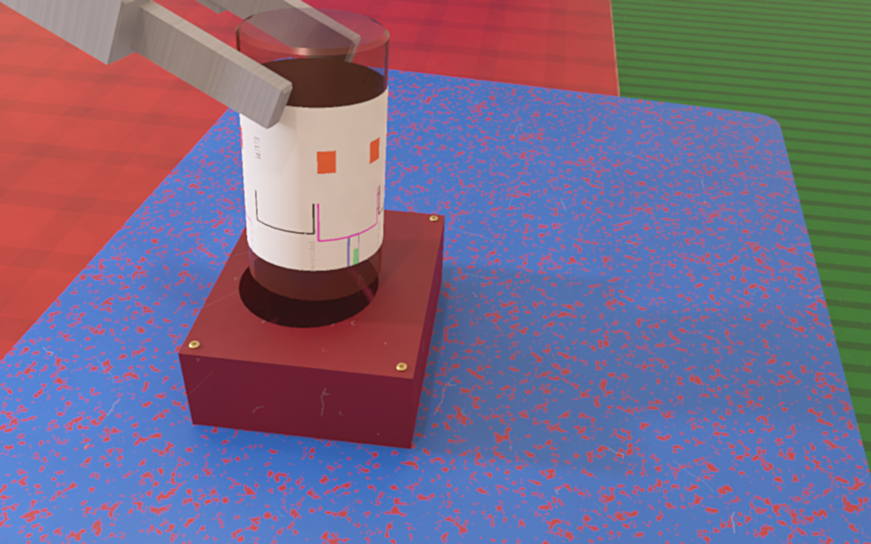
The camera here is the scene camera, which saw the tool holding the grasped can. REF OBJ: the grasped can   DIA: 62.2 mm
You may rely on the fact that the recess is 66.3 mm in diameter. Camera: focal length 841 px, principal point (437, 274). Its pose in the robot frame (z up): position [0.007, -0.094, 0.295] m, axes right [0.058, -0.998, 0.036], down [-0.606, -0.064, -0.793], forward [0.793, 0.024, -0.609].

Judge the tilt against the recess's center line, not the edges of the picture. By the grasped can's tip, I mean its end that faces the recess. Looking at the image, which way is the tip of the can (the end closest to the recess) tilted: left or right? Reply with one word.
left

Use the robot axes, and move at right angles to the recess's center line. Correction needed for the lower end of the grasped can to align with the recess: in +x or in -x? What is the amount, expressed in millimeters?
-x, 5.1 mm

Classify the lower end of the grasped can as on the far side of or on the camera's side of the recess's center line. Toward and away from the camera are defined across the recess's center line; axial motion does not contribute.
far side

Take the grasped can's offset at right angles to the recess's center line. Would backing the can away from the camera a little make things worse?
Yes

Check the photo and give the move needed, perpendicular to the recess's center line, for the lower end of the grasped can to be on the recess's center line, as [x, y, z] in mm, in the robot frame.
[-5.1, 2.7, 0.0]

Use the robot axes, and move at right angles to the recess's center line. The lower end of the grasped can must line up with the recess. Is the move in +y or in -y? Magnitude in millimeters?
+y, 2.7 mm

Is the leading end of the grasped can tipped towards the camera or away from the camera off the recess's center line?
towards

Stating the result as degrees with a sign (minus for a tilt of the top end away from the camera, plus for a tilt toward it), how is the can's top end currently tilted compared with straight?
-5°

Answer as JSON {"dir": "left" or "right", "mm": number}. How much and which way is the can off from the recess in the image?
{"dir": "right", "mm": 3.7}

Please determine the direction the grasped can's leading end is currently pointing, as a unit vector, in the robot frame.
[-0.10, 0.02, -0.99]
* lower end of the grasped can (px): (316, 266)
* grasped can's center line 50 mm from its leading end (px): (315, 171)
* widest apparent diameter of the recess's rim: 140 px
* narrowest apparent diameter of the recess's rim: 85 px
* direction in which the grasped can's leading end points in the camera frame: [-0.07, 0.85, 0.53]
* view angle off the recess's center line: 52°
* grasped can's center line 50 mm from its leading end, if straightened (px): (310, 176)
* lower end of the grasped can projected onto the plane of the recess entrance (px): (316, 276)
